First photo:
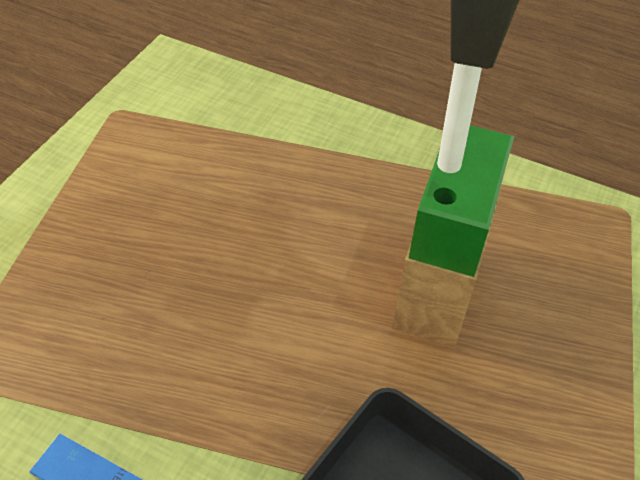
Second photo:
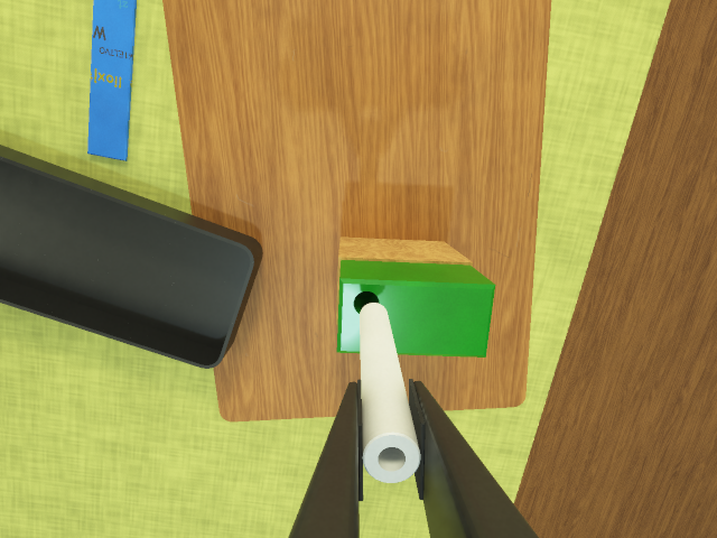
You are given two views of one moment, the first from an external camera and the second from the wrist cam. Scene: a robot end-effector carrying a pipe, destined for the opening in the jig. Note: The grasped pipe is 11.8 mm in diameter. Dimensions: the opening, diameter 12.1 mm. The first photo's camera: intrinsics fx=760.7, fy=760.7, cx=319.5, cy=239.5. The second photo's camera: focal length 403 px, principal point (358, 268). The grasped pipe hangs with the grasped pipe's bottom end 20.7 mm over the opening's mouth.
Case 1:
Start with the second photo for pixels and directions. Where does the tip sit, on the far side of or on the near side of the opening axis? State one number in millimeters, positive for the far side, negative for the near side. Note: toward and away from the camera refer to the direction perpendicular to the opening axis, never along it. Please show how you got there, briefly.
The second photo: tip at (373, 316), opening at (366, 303)
The first photo: tip at (449, 164), opening at (445, 196)
Let g be the gap along the axis, d the offset away from the second photo's camera, and s the offset to the right in the second photo
s ≈ 2.2 mm
In the second photo it looks 5.6 mm out along the axis: 0.32 g + 0.95 d - 0.02 s = 5.6
In the first photo it looks 15.8 mm out along the axis: 0.69 g + 0.1 d + 0.71 s = 15.8
Solving: g = 20.8 mm, d = -1.1 mm
Answer: -1.1

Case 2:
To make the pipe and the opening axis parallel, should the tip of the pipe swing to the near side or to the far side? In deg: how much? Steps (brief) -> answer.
If it were straight, the pipe would be seen about 21° from end-on
It's seen about 19° from end-on
Its rear end leans 21 - 19 = 2° to the near side, so its tip points to the far side
Answer: near side, 2°

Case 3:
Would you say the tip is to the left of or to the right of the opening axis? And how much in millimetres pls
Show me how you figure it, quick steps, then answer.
Tip at (373, 316), opening at (366, 303)
Gap along the axis ≈ 20.7 mm
Pushed straight in, it lands at (370, 300)
Its miss has a component of 4.8 px right
Scale that way ≈ 2.16 px/mm
Offset = 4.8 / 2.16 = 2.2 mm
Answer: right, 2.2 mm

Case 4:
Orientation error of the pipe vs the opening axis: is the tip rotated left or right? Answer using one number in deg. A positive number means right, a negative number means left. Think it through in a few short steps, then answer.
Tip at (373, 316)
50 mm back along its center line: (380, 372)
If it were straight, that would be at (384, 376)
The difference has a component of 3.2 px left
At about 3.42 px/mm, that's 3.2 / 3.42 = 0.9 mm
Its rear end leans asin(0.9 / 50) = 1° that way, so its tip points right
Answer: 1
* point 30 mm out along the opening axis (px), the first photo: (454, 154)
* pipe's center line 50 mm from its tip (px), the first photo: (464, 86)
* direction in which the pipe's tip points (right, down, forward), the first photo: [0.00, 0.62, 0.78]
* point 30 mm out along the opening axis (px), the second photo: (370, 328)
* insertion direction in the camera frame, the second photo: [-0.03, -0.24, 0.97]
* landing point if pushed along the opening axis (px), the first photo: (442, 192)

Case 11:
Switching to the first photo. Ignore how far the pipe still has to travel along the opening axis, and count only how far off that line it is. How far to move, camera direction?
2.0 mm toward the camera.

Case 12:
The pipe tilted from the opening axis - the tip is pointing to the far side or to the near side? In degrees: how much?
far side, 1°
